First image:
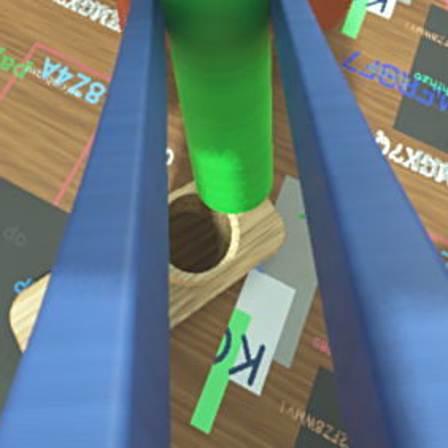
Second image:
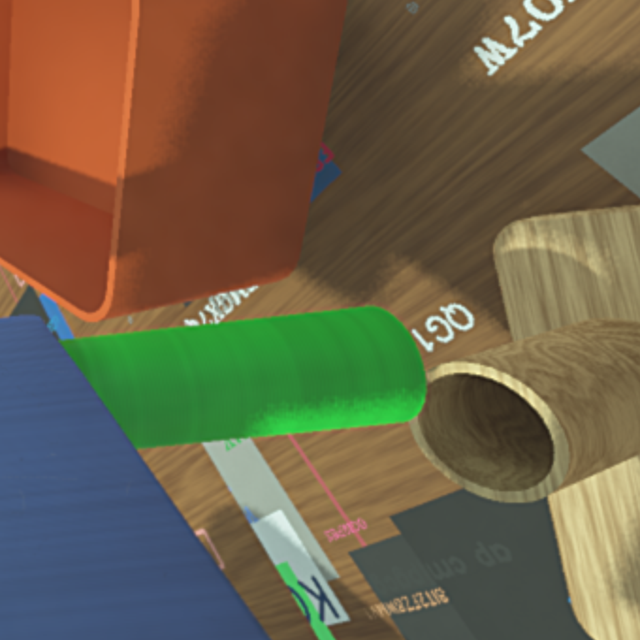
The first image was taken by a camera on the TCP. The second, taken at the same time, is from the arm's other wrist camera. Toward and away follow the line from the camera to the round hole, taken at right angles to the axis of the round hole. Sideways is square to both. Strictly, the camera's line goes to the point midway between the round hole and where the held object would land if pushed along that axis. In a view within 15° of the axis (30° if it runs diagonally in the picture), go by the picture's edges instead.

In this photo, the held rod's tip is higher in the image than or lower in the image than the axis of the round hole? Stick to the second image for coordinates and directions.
higher
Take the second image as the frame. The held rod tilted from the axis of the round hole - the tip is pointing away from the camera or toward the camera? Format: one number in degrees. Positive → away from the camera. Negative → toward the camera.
-19
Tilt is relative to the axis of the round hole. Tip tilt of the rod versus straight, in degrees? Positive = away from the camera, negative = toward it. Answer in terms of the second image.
-19°
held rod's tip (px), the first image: [233, 177]
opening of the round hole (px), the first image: [194, 232]
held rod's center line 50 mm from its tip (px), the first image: [220, 47]
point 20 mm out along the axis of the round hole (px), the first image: [200, 222]
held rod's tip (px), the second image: [382, 363]
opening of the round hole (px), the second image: [480, 431]
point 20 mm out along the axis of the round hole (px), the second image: [404, 459]
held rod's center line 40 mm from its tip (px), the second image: [156, 387]
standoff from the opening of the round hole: 13.3 mm
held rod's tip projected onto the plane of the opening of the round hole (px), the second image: [431, 348]
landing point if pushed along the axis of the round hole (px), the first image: [227, 187]
